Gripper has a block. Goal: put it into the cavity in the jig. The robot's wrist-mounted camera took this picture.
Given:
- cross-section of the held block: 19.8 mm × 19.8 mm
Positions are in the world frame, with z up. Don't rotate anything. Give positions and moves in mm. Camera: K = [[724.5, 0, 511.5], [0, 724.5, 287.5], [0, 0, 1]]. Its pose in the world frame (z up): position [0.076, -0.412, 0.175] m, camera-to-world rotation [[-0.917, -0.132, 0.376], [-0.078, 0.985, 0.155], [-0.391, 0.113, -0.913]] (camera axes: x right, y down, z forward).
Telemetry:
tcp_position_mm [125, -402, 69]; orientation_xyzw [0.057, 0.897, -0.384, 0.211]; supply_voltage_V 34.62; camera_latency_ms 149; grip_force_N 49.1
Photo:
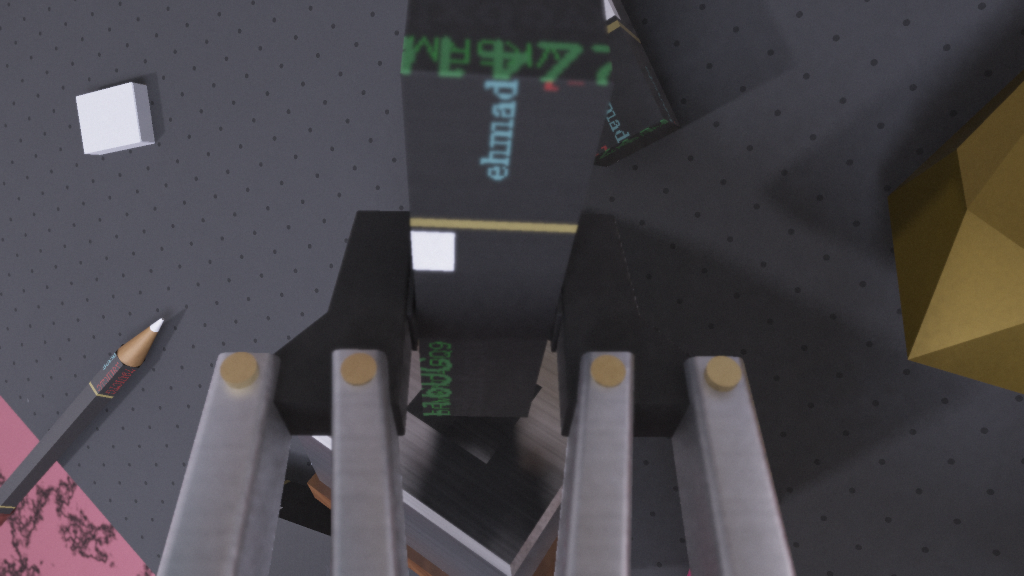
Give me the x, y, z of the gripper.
[125, -402, 69]

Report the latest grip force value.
49.1 N
